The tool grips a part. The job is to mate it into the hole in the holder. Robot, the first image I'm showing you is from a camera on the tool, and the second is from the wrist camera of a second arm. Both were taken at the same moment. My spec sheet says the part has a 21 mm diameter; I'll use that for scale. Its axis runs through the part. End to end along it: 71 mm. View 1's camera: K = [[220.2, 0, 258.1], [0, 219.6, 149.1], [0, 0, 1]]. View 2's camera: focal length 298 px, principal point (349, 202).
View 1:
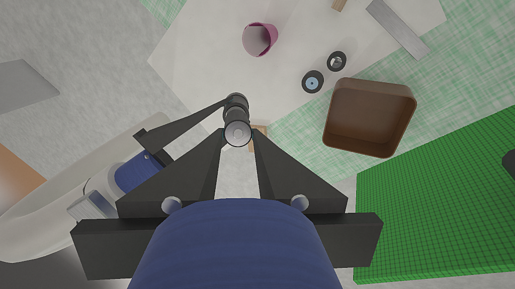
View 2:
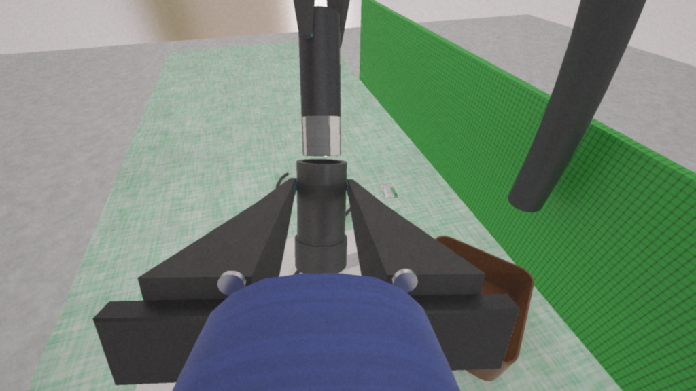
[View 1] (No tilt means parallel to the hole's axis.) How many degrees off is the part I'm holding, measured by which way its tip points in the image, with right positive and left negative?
-2°
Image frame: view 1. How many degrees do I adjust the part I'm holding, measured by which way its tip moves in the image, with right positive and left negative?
2°
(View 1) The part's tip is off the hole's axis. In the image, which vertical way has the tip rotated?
Down
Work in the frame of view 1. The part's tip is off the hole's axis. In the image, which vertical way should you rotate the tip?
Up
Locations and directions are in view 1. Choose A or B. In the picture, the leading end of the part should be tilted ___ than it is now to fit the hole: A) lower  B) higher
B
